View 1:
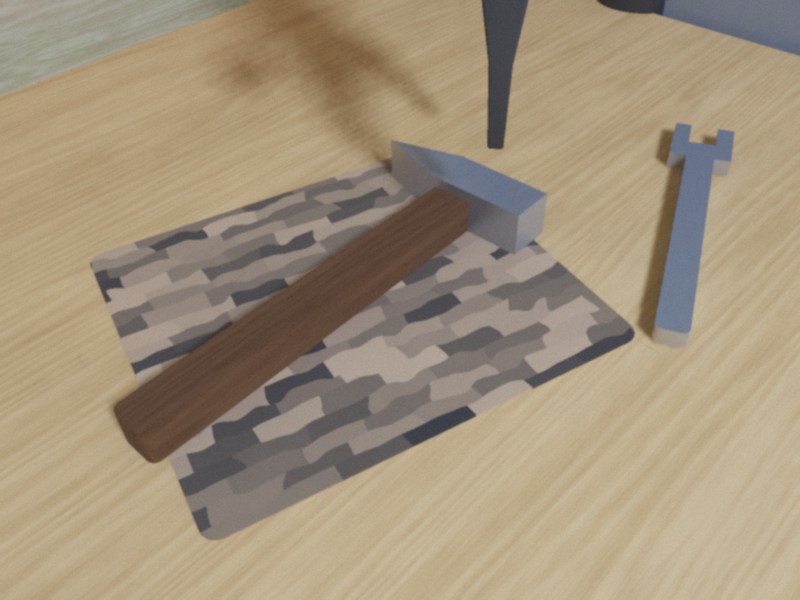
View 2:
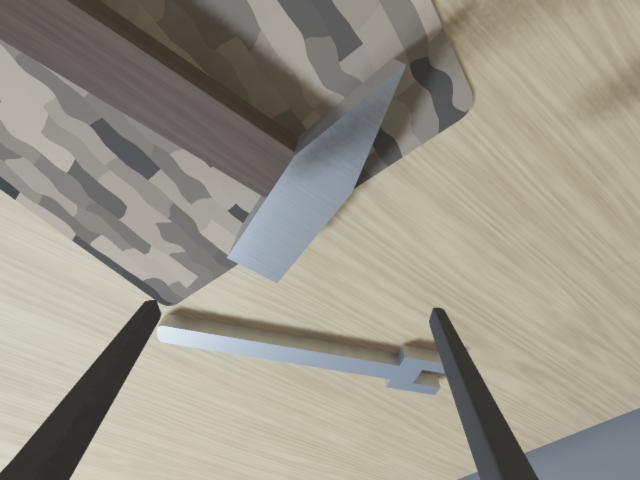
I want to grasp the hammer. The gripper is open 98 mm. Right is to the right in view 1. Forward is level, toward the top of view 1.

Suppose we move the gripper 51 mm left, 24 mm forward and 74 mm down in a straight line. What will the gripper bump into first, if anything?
The hammer
